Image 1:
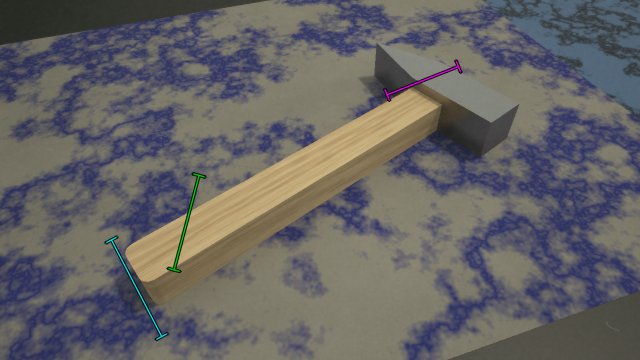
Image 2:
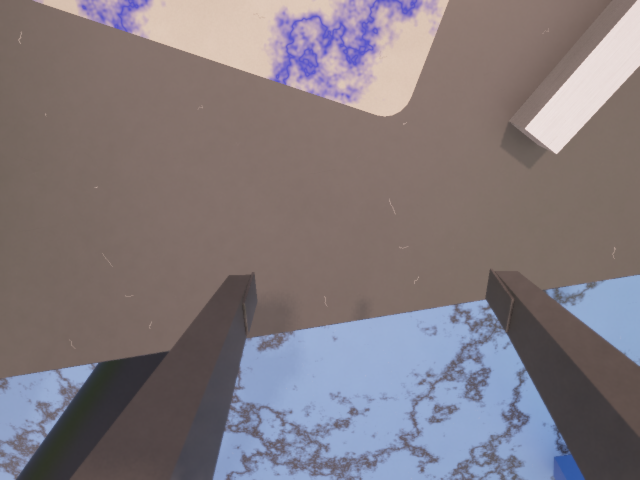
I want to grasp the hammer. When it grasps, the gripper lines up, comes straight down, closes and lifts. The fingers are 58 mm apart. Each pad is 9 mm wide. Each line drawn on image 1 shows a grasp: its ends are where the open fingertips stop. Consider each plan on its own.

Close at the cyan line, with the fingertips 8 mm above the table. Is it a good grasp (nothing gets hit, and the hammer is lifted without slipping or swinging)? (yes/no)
no

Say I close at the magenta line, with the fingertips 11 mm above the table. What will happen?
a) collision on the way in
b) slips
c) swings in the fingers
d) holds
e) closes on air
d

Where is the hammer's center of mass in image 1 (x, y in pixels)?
(430, 106)
